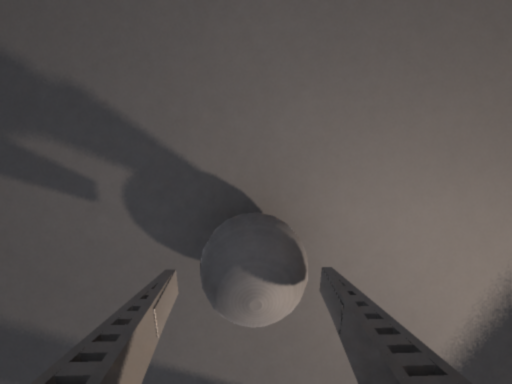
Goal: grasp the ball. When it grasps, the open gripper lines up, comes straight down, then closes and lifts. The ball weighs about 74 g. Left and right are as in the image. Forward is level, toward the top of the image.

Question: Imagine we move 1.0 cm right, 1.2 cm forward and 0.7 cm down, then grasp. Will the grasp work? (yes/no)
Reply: no

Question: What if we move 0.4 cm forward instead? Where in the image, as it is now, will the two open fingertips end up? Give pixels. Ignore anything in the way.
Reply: [176, 273] and [321, 271]
